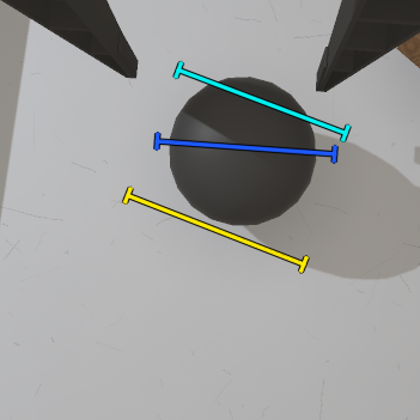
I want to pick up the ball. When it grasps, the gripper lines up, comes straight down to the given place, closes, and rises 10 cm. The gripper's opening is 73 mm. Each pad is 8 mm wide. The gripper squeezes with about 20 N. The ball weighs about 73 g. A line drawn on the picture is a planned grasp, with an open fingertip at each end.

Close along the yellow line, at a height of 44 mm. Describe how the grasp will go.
The fingers miss it, and close on air.
